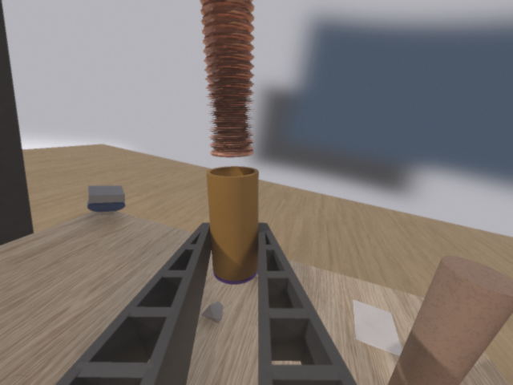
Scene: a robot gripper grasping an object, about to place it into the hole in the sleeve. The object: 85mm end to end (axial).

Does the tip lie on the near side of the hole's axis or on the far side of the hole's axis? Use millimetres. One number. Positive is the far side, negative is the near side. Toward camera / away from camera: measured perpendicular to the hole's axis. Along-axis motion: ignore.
0
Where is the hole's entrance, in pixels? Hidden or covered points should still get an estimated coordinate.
[232, 171]
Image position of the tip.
[232, 154]
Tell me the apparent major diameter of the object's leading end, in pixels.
41
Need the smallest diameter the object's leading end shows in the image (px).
6
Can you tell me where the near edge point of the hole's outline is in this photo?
[232, 176]
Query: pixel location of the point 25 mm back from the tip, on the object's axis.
[230, 92]
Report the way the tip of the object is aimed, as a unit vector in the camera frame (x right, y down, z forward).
[0.00, 0.94, 0.33]
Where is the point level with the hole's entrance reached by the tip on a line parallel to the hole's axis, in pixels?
[232, 171]
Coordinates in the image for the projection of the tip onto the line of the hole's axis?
[232, 154]
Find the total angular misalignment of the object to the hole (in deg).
0
